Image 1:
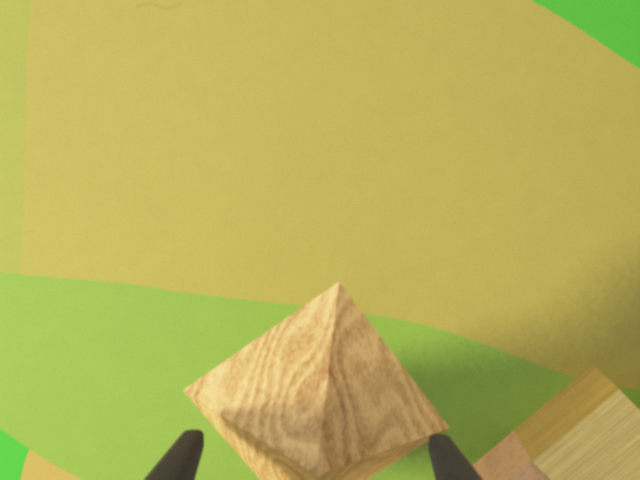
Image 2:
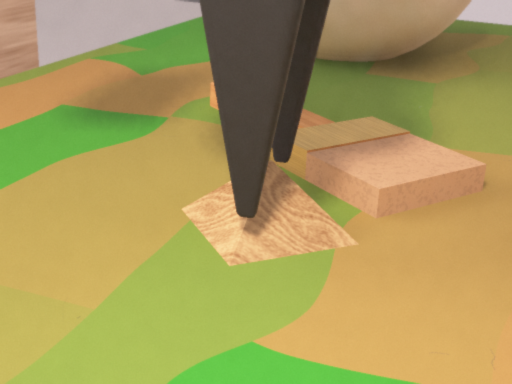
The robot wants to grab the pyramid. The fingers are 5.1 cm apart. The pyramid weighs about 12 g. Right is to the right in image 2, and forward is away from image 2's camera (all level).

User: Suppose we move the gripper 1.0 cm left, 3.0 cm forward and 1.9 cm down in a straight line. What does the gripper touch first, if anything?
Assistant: The pyramid
